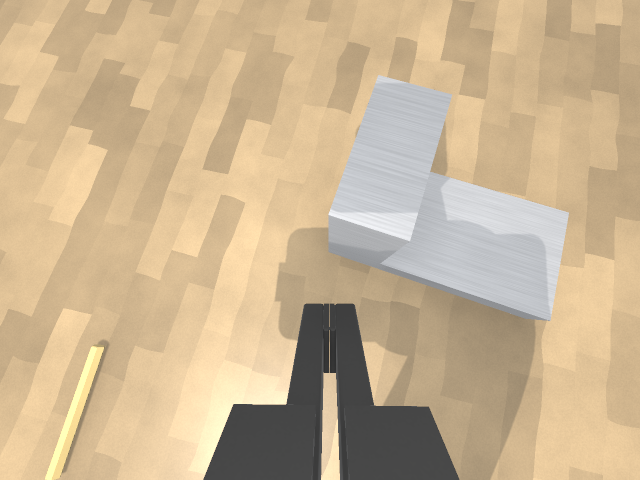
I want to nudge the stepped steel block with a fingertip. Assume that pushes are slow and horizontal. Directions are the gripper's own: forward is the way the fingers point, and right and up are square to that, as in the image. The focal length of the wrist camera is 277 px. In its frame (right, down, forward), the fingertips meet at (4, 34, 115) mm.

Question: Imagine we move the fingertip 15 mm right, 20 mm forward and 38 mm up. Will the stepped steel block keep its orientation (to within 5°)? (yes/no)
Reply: no

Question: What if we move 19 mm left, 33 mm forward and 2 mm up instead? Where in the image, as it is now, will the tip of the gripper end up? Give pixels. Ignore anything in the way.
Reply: (294, 286)

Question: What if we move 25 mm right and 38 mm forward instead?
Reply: (374, 285)

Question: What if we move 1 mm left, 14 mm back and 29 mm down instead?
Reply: (328, 407)

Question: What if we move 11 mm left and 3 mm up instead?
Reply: (302, 316)

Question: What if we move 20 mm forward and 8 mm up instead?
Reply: (329, 284)
